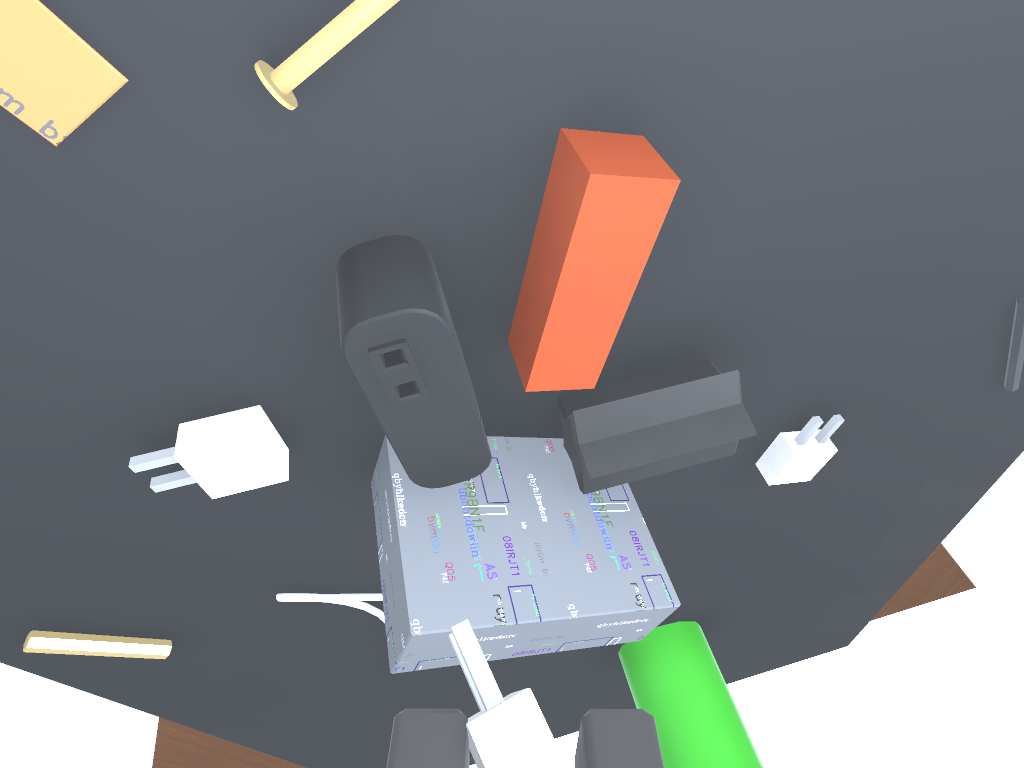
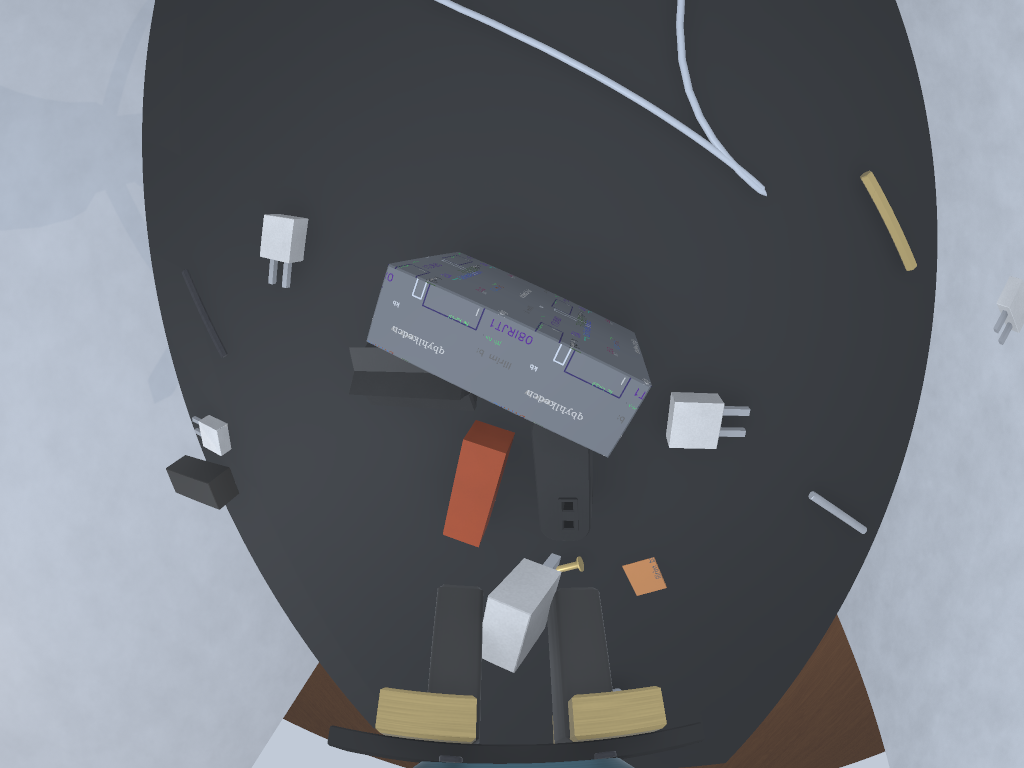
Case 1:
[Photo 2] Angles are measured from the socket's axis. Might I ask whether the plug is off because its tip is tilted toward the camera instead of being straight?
No
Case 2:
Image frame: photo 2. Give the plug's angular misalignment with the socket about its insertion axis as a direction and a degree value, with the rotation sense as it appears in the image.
clockwise 12 deg
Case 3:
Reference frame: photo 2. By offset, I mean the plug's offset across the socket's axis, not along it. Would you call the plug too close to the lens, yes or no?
Yes
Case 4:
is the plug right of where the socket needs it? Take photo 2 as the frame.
no
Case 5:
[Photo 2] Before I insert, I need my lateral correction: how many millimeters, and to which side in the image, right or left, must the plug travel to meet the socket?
3.0 mm, right
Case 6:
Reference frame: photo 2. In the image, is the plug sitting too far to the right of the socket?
No
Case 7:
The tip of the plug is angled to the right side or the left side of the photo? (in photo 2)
It is angled to the right side.
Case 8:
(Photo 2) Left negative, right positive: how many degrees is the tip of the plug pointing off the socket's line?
14°
